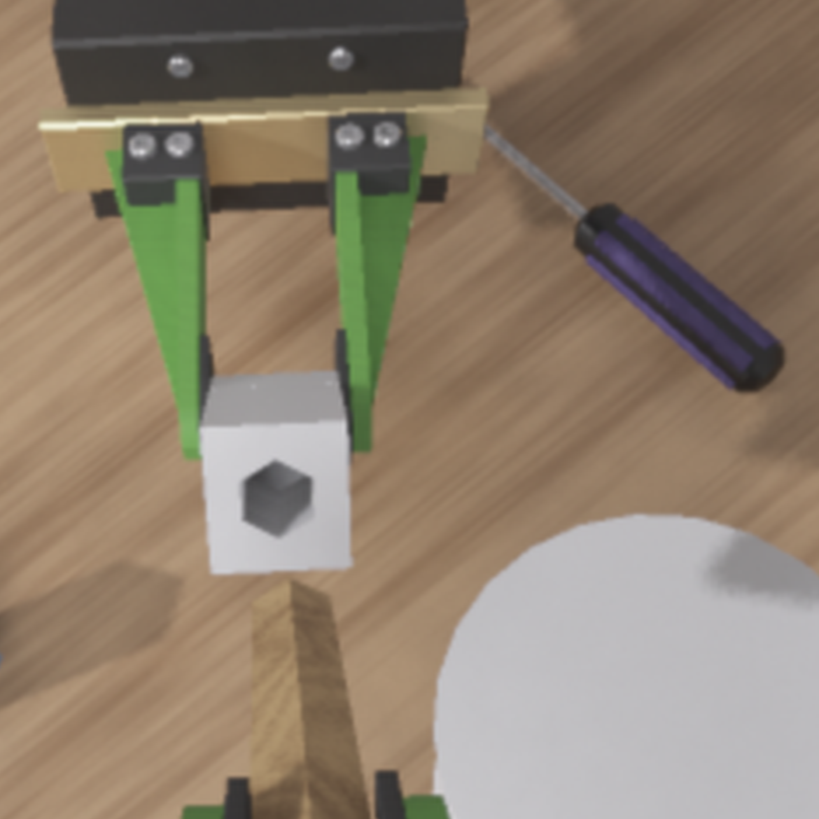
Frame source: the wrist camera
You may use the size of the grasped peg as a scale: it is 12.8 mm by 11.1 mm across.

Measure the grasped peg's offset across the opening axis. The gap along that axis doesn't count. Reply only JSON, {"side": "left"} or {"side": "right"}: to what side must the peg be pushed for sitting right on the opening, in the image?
{"side": "left"}

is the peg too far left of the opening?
no

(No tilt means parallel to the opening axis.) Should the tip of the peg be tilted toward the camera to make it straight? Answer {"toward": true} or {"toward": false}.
{"toward": true}

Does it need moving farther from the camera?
No.
